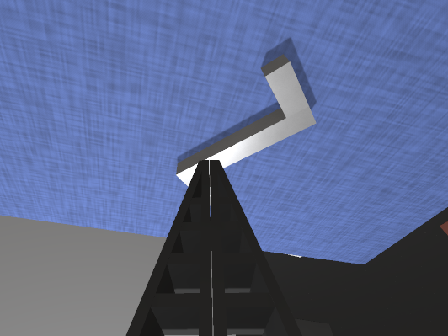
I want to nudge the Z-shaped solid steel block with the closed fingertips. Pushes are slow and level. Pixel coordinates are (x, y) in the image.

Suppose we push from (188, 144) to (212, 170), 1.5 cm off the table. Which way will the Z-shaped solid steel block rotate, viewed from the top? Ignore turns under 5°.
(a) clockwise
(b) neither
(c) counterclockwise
c
